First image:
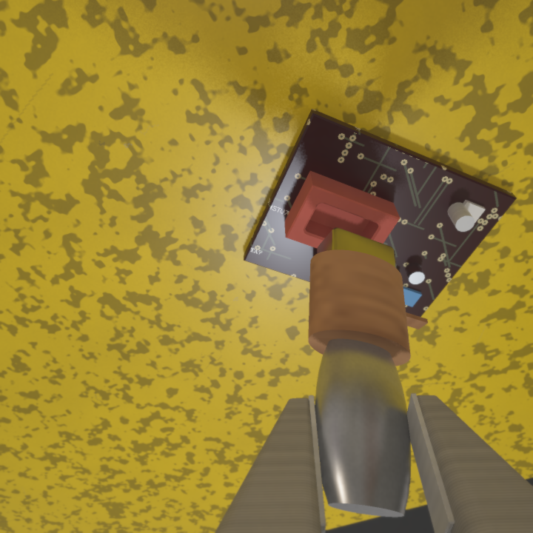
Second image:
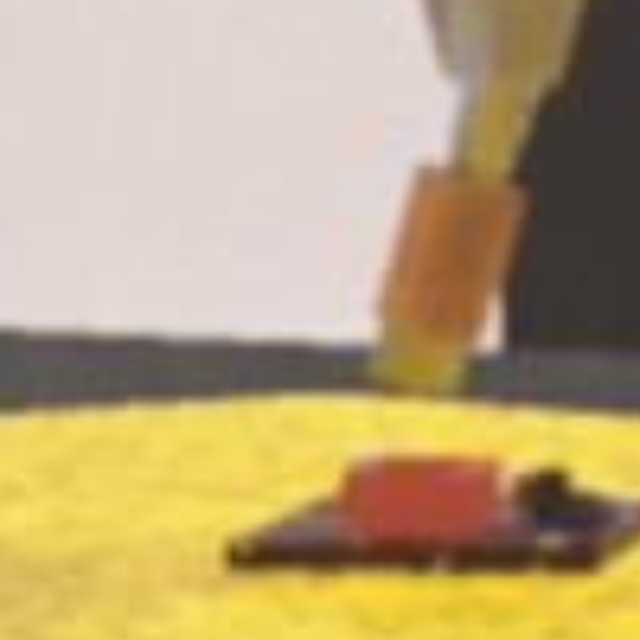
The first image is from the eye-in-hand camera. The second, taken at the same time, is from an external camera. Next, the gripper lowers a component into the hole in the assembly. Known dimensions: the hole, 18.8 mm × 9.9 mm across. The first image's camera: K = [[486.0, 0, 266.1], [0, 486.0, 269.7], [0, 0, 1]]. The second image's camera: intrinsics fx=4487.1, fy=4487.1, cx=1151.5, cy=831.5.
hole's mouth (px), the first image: (342, 228)
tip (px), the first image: (355, 247)
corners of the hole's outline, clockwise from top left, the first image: (319, 202), (380, 225), (363, 252), (304, 231)
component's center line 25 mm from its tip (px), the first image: (359, 331)
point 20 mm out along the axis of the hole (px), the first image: (352, 271)
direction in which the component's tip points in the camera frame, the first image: [0.08, -0.81, 0.59]
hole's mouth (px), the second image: (422, 462)
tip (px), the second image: (410, 384)
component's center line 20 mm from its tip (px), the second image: (452, 245)
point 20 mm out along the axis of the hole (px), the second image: (419, 317)
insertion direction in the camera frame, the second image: [-0.01, 0.99, 0.17]
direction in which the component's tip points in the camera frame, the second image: [-0.31, 0.94, 0.13]
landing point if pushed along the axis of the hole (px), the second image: (411, 461)
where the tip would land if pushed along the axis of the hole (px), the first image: (349, 225)

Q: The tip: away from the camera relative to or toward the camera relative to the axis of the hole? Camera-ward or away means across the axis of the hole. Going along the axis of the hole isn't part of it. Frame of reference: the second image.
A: away

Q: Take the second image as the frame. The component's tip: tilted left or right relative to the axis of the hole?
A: left

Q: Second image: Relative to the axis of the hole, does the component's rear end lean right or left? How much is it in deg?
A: right, 18°

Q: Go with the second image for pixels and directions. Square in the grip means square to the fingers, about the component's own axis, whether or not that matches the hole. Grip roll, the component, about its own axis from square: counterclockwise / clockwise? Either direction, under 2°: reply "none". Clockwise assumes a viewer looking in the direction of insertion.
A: clockwise

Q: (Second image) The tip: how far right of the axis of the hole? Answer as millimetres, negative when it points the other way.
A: -1.5
